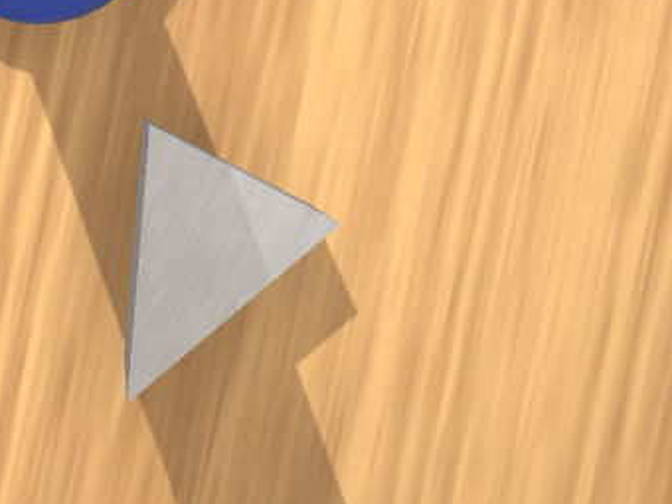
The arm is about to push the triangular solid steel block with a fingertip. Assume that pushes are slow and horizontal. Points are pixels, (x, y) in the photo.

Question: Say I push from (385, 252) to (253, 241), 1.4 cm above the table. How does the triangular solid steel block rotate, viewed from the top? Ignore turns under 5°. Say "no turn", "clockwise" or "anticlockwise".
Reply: anticlockwise
